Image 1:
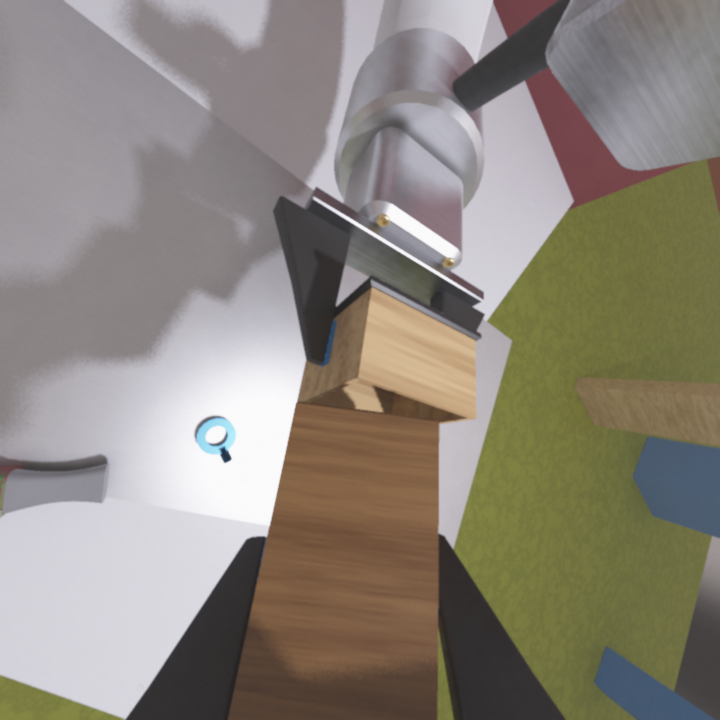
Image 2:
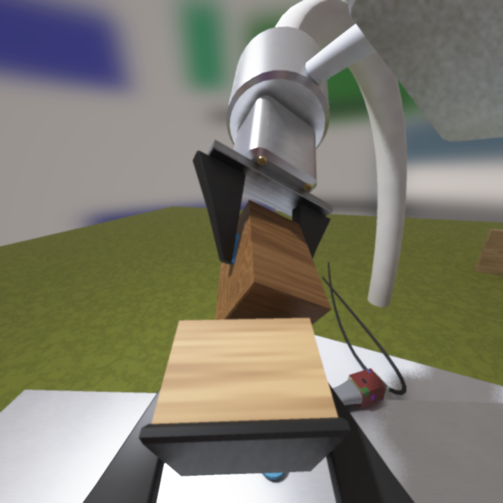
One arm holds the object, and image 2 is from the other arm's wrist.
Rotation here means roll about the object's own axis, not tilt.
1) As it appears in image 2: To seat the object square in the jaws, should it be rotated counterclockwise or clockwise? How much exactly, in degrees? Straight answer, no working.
Clockwise, 1.7°
